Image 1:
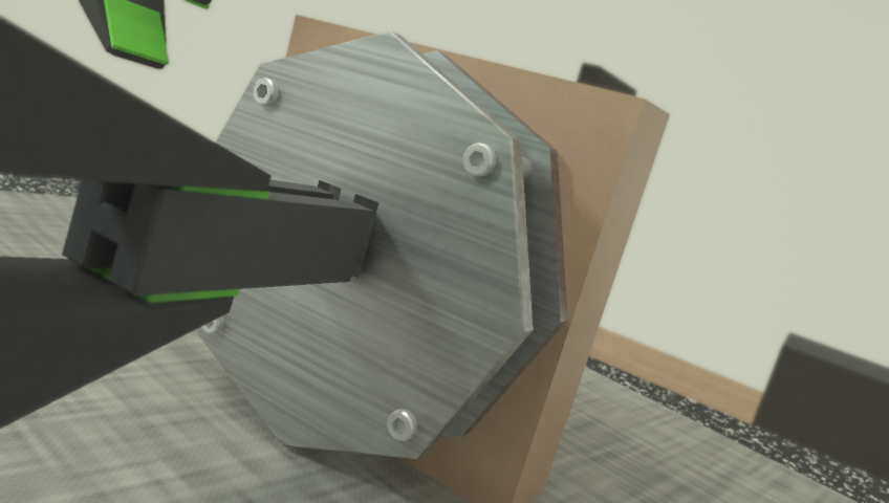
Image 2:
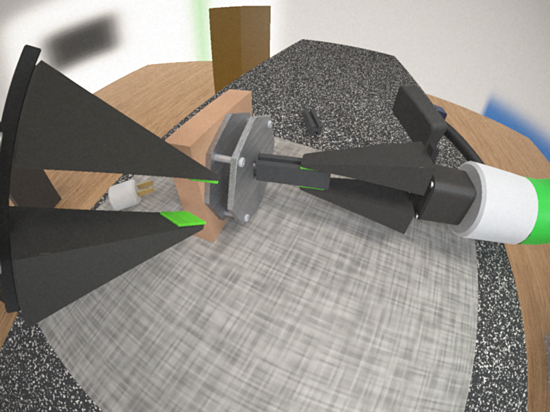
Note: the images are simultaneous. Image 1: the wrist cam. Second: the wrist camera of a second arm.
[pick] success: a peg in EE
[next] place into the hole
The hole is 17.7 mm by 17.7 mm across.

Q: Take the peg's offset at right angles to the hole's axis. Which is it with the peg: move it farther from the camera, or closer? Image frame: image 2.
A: Move it closer to the camera, 0.6 mm.
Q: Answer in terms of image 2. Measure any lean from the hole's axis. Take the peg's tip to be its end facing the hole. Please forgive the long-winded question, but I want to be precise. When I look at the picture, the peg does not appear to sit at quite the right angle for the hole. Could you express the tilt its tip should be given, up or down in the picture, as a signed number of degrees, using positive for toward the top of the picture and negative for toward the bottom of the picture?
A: +5.1°
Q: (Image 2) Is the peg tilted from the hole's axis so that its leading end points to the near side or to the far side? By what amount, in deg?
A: Near side, 1.8°
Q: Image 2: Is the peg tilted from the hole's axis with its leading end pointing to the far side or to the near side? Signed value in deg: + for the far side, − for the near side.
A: -1.8
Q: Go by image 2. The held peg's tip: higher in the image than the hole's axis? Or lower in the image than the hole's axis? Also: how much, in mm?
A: Lower, 1.1 mm
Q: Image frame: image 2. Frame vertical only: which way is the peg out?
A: Toward the bottom
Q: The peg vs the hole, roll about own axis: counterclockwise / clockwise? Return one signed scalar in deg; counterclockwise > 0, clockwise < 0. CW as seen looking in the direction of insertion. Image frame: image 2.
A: -2.1
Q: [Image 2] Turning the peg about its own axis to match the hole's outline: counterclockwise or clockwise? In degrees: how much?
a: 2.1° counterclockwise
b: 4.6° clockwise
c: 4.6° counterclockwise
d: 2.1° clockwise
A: a
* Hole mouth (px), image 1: (338, 228)
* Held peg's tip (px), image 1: (333, 233)
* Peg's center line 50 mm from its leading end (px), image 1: (162, 225)
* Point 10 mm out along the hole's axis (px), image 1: (309, 227)
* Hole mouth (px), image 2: (257, 165)
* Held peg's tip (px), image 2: (258, 166)
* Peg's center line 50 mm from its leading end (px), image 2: (317, 174)
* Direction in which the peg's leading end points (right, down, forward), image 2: [-0.97, -0.14, 0.17]
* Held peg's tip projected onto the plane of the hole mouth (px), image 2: (257, 166)
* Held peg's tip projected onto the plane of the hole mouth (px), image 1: (336, 233)
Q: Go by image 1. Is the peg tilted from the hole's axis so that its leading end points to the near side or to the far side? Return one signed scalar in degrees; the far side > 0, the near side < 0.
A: +5.3
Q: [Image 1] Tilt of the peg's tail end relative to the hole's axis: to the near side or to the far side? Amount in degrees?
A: Near side, 5.3°
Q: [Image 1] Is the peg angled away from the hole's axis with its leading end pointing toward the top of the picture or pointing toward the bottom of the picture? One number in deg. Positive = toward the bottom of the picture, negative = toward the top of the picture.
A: +1.3
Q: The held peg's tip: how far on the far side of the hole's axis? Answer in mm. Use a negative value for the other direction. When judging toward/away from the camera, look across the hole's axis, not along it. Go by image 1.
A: +0.6
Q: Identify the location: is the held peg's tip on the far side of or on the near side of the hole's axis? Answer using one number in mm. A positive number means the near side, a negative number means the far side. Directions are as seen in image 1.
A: -0.6
